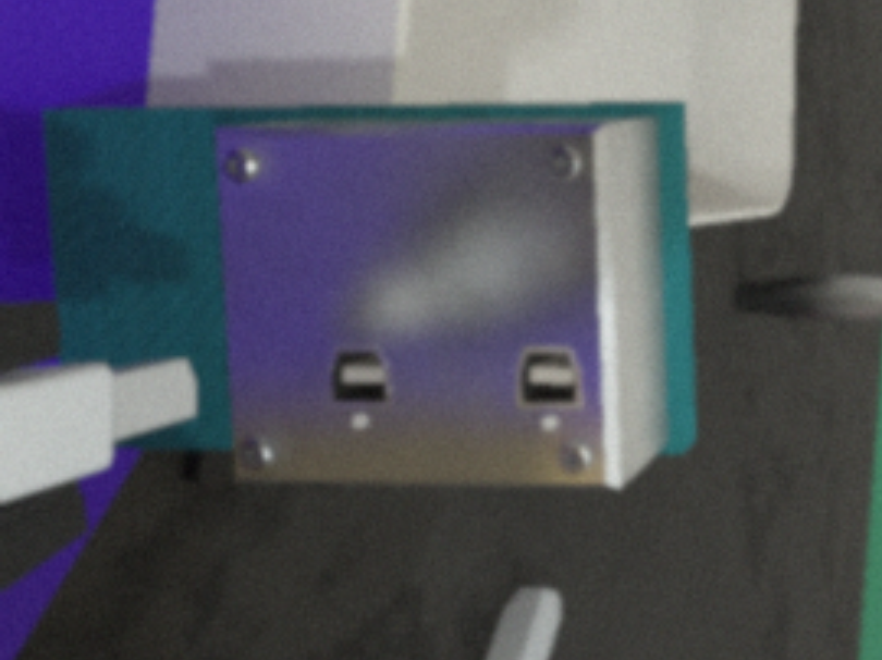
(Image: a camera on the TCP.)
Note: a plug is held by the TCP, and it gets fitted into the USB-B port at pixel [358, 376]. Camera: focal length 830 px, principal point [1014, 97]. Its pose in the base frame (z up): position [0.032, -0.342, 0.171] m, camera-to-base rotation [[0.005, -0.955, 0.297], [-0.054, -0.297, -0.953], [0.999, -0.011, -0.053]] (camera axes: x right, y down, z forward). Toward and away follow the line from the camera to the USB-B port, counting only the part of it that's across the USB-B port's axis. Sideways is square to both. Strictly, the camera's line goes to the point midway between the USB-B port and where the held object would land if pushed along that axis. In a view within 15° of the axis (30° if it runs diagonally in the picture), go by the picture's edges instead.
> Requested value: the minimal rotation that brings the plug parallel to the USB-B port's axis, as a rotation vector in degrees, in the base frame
[0, 0, 6]
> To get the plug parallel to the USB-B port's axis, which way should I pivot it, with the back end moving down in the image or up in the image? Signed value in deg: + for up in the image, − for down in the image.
-6
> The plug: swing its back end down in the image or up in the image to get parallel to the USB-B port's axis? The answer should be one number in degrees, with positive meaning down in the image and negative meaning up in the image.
+6
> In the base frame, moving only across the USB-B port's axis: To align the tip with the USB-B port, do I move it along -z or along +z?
+z
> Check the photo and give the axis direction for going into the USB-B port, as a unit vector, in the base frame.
[0.34, -0.94, 0.00]
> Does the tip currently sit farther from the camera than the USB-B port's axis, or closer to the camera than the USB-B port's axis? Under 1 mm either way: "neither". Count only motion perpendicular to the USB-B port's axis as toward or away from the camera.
farther
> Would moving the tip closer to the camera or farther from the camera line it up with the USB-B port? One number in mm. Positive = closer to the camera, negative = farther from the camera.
+10.2
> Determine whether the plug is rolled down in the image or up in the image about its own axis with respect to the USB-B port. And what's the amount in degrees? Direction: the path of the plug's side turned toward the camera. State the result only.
up, 4°
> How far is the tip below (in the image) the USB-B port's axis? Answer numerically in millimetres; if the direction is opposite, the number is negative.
-8.4
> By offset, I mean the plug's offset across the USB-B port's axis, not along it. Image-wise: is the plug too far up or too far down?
Too far up
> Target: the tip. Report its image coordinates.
[168, 388]
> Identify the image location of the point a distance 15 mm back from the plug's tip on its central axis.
[24, 426]
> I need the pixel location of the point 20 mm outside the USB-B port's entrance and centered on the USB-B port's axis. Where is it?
[221, 438]
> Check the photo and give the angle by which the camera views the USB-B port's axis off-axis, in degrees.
44°
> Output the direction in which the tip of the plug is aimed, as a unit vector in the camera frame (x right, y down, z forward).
[0.06, 0.06, 1.00]
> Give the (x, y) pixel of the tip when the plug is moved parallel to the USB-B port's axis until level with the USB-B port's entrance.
[275, 348]
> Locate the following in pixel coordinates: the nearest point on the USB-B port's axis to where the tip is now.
[261, 420]
